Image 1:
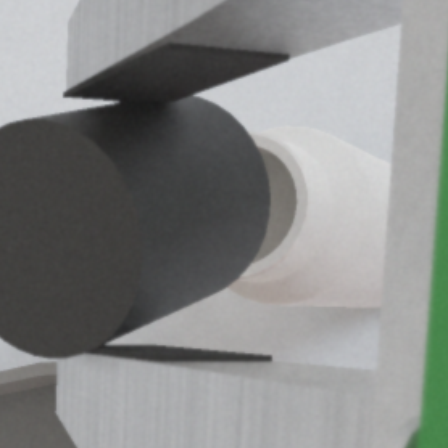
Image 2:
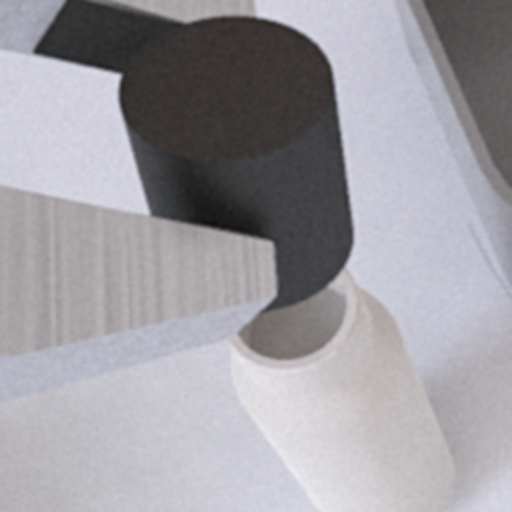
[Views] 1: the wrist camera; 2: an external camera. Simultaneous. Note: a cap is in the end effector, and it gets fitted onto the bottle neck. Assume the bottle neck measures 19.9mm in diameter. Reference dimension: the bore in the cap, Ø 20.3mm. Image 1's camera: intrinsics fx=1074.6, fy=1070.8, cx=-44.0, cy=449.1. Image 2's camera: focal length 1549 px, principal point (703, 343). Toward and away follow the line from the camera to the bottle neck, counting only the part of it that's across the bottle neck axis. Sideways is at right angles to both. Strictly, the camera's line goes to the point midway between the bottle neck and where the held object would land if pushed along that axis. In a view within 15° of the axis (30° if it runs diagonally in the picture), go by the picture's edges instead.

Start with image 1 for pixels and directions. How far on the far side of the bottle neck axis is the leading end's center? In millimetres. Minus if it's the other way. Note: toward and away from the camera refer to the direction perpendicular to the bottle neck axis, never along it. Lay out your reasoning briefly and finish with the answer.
Image 1: leading end at (175, 200), bottle neck at (236, 206)
Image 2: leading end at (259, 241), bottle neck at (289, 307)
Let g be the gap along the axis, d the offset away from image 1's camera, and s the offset downward in image 1
s ≈ 1.0 mm
In image 1 it looks 7.2 mm out along the axis: 0.36 g + 0.93 d - 0.01 s = 7.2
In image 2 it looks 9.6 mm out along the axis: 0.46 g - 0.52 d + 0.72 s = 9.6
Solving: g = 19.5 mm, d = 0.2 mm
Final answer: +0.2
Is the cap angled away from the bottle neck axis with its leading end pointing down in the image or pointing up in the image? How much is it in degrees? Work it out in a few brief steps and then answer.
Leading end at (175, 200)
20 mm back along its center line: (81, 229)
If it were straight, that would be at (99, 183)
The difference has a component of 49.2 px down in the image
At about 9.63 px/mm, that's 49.2 / 9.63 = 5.1 mm
Its back end leans asin(5.1 / 20) = 15° that way, so its leading end points up in the image
Final answer: 15° up
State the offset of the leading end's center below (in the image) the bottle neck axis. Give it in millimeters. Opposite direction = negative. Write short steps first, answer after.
Leading end at (175, 200), bottle neck at (236, 206)
Gap along the axis ≈ 19.5 mm
Pushed straight on, it lands at (232, 212)
Its miss has a component of 7.3 px down in the image
Scale that way ≈ 7.65 px/mm
Offset = 7.3 / 7.65 = 1.0 mm
Final answer: +1.0
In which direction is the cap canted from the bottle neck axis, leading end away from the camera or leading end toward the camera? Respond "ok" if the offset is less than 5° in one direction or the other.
ok
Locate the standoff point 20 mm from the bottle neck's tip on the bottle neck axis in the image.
(178, 192)
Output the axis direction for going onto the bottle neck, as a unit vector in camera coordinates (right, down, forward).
[0.57, -0.10, 0.82]
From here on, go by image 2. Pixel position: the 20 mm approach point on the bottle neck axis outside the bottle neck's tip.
(255, 245)
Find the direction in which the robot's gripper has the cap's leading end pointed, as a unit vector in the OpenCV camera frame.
[-0.09, 0.60, 0.79]
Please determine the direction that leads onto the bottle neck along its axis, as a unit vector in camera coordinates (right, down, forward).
[-0.02, 0.39, 0.92]
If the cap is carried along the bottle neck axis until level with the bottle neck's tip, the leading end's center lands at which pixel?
(292, 302)
